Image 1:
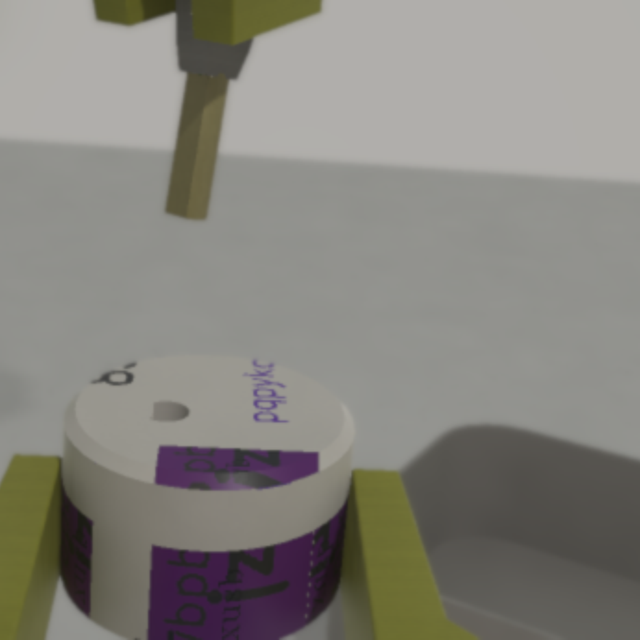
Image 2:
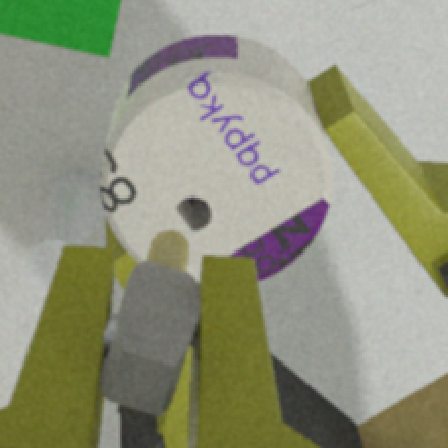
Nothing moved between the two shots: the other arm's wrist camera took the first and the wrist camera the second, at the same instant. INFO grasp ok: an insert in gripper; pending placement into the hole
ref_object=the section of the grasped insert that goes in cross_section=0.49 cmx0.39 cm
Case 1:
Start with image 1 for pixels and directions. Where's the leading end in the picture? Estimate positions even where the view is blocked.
(184, 216)

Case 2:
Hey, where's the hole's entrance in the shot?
(166, 411)

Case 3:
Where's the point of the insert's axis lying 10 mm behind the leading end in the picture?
(199, 127)

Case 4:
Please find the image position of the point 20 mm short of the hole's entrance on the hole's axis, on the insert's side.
(174, 239)

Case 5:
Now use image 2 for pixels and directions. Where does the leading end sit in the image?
(169, 249)

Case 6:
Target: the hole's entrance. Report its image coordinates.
(193, 214)

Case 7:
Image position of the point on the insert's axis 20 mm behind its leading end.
(159, 297)

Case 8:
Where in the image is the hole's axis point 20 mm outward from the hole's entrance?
(190, 282)

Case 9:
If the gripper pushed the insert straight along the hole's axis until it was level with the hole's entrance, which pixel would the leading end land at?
(175, 180)

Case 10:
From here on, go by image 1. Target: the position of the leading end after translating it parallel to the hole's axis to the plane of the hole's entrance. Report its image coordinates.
(176, 390)

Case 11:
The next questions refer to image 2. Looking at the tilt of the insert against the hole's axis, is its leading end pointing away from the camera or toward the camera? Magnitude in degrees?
12 deg away

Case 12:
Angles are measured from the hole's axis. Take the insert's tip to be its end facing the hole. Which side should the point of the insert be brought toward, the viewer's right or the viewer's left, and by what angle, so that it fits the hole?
The viewer's left, 2°

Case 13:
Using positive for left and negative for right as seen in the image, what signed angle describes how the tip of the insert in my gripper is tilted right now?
-2°

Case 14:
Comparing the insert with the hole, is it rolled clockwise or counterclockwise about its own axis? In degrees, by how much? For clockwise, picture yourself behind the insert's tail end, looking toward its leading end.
39 deg counterclockwise

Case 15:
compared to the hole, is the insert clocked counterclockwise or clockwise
counterclockwise

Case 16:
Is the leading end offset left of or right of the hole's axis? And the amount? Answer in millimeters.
2.8 mm left

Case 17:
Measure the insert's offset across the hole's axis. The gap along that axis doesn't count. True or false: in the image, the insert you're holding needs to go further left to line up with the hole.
False

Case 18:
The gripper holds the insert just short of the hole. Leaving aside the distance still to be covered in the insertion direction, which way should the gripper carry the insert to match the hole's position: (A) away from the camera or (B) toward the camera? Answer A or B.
A

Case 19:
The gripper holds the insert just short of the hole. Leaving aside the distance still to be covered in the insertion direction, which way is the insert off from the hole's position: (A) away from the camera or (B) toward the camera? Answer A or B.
B

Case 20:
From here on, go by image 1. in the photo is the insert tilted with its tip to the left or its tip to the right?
left

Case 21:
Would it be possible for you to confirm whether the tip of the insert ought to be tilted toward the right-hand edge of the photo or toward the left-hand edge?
It ought to be tilted toward the right-hand edge.

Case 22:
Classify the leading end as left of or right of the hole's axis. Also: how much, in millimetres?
1.0 mm right

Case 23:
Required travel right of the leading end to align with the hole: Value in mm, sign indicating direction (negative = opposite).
-1.0
